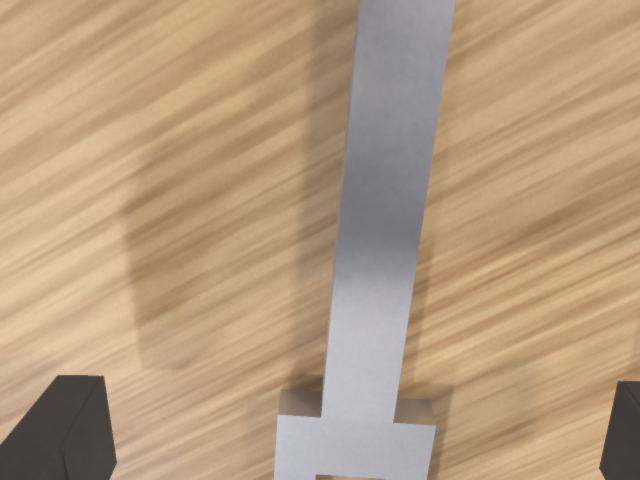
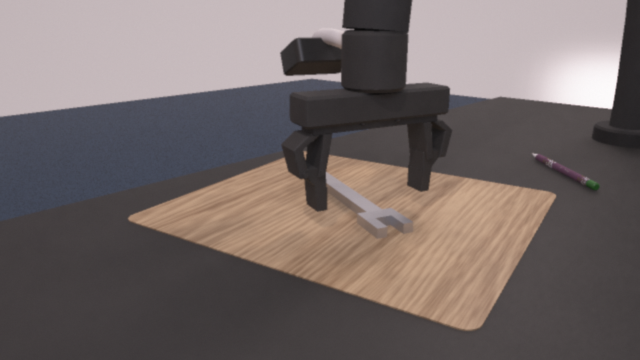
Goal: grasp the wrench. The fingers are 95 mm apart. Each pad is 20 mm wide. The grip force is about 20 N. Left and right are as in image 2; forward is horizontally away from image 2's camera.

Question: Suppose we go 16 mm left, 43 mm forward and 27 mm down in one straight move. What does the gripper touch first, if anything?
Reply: The table
